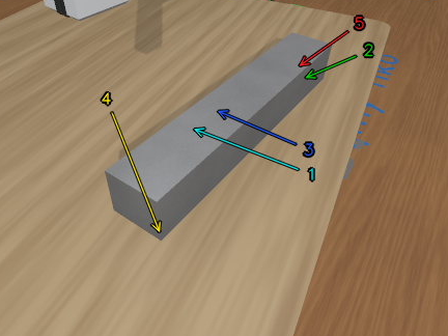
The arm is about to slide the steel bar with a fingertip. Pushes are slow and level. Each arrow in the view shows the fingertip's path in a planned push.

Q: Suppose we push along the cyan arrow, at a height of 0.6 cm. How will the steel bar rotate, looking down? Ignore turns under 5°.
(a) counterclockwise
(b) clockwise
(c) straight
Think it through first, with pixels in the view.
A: The push goes from (298, 169) to (195, 129).
In the view, it goes mostly left.
The center of mass is at (241, 113). Projected to the push's height, it's at (240, 123).
The push's line passes below the center of mass.
Pushing left, below the center of mass, turns it clockwise.
Answer: b
